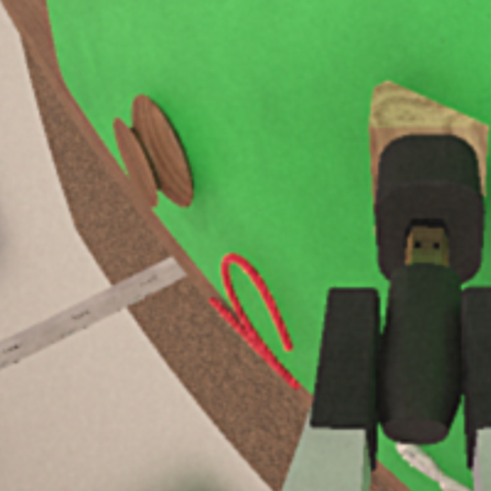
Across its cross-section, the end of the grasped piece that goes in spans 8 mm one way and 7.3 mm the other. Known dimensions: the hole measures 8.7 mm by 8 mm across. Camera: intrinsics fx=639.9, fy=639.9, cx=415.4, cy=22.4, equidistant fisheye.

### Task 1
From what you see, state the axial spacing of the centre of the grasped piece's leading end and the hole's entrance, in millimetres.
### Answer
0.5 mm
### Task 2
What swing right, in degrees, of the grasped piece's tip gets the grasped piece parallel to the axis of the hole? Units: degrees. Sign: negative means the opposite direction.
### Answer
-3
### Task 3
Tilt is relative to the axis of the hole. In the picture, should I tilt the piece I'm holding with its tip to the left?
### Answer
Yes
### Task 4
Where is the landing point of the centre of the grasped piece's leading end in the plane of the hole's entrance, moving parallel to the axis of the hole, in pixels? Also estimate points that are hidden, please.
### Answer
x=428, y=239
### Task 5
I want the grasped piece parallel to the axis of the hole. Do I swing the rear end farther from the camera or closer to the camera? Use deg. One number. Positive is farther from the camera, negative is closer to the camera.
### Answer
3
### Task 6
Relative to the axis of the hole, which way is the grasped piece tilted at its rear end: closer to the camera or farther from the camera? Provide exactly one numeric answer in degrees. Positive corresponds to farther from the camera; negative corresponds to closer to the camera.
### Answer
-3
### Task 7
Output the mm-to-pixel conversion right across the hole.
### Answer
5.1
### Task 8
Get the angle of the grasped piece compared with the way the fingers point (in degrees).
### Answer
4 degrees
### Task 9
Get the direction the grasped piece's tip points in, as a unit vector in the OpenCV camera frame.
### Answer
[0.06, -0.35, 0.94]
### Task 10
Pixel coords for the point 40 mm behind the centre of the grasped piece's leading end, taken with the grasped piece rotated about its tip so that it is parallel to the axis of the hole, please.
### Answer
x=432, y=410
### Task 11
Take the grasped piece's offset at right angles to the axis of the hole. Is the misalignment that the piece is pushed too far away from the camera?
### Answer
Yes
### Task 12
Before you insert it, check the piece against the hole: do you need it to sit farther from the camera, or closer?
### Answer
Closer
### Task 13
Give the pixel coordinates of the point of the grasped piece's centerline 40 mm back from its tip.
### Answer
x=417, y=403
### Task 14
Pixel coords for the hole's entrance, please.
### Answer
x=427, y=233
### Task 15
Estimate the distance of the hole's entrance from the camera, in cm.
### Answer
12.9 cm
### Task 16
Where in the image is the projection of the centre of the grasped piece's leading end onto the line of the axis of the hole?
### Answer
x=427, y=235
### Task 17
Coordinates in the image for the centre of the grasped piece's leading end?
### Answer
x=428, y=241
